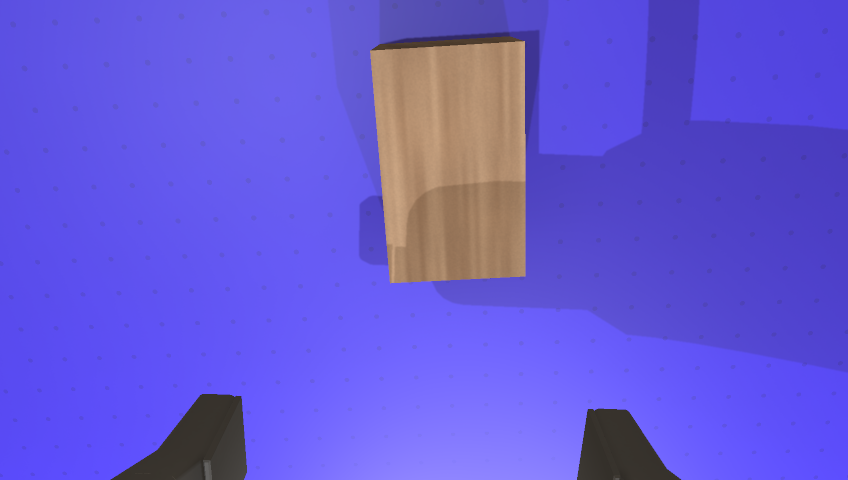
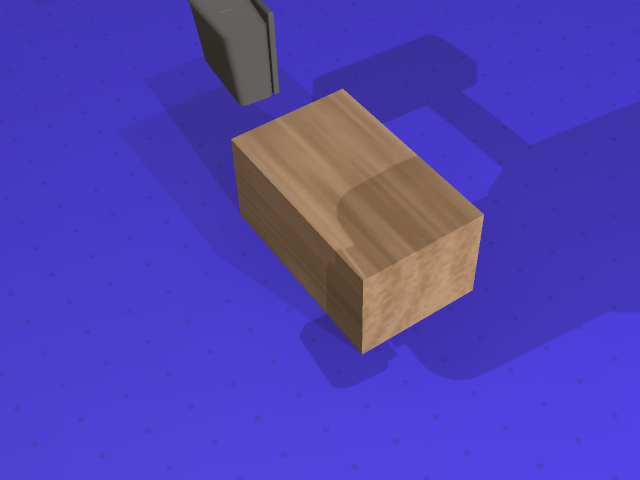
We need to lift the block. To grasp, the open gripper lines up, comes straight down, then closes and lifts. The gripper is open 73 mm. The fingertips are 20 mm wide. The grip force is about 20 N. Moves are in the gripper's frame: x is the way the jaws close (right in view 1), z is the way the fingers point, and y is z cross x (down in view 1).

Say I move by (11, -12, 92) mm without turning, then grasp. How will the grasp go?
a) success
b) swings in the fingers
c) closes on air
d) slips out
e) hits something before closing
a

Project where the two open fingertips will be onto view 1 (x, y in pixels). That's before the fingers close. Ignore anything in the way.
(349, 237) and (558, 245)

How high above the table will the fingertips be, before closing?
32 mm

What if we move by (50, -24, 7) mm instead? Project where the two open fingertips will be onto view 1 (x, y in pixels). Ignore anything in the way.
(481, 331) and (821, 344)

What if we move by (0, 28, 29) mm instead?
(280, 450) and (545, 460)
